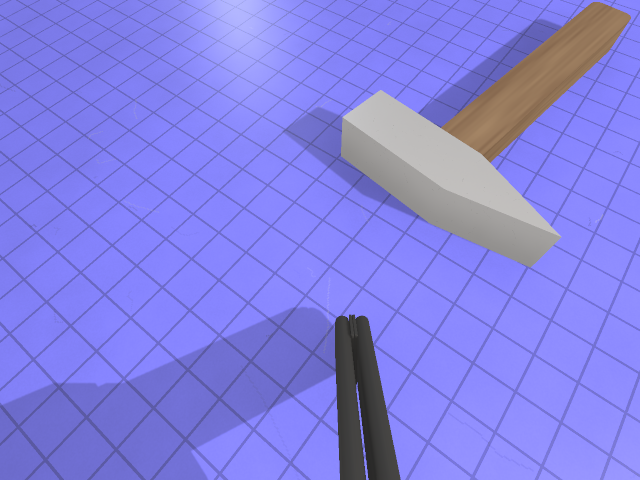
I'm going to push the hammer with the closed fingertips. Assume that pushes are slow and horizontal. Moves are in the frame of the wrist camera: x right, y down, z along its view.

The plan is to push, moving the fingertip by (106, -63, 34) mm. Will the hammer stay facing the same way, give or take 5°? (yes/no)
no
